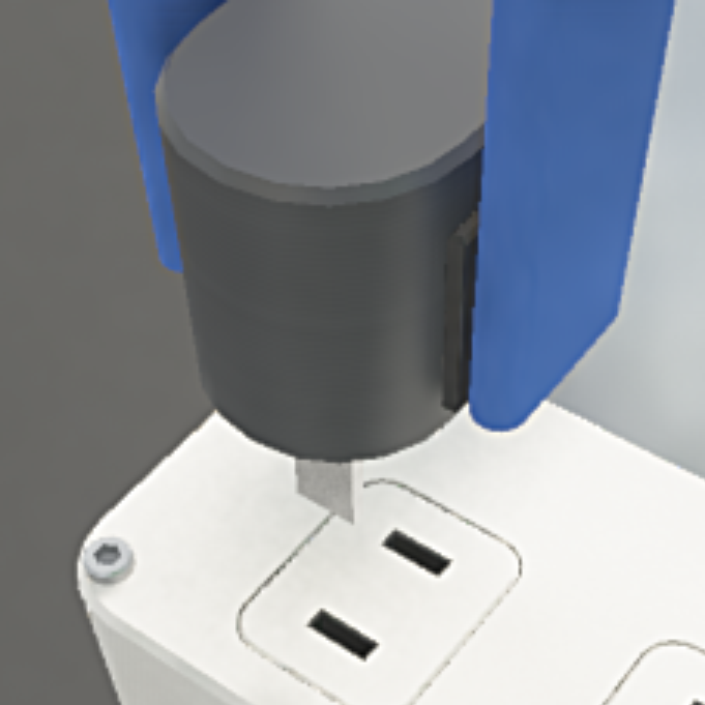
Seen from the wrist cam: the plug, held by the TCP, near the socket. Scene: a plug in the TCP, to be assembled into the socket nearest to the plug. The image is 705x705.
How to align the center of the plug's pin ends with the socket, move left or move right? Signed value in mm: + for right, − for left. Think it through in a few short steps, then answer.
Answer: Leading end at (372, 462), socket at (380, 593)
Gap along the axis ≈ 17.4 mm
Pushed straight in, it lands at (375, 576)
Its miss has a component of 4.4 px left
Scale that way ≈ 9.74 px/mm
Offset = 4.4 / 9.74 = 0.5 mm
Answer: 0.5

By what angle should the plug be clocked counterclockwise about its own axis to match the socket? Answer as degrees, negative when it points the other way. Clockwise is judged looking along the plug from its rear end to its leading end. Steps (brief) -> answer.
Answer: Across its leading end, its midline runs from (344, 446) to (400, 477)
Matched to the socket, that would run from (344, 446) to (399, 477)
So it's rolled about 1° counterclockwise
Answer: -1

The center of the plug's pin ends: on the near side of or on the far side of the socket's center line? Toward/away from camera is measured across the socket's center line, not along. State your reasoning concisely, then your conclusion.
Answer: Leading end at (372, 462), socket at (380, 593)
Gap along the axis ≈ 17.4 mm
Pushed straight in, it lands at (375, 576)
Its miss has a component of 16.2 px to the far side
Scale that way ≈ 7.87 px/mm
Offset = 16.2 / 7.87 = 2.1 mm
Answer: far side

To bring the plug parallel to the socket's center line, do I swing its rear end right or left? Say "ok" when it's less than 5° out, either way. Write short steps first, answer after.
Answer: Leading end at (372, 462)
30 mm back along its center line: (370, 177)
If it were straight, that would be at (363, 175)
The difference has a component of 6.1 px right
At about 14.02 px/mm, that's 6.1 / 14.02 = 0.4 mm
Its rear end leans asin(0.4 / 30) = 1° that way, so its leading end points left
Answer: ok

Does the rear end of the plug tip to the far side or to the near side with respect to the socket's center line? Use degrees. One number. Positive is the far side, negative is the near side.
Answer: -1

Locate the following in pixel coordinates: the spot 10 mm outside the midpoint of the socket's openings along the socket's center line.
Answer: (378, 530)
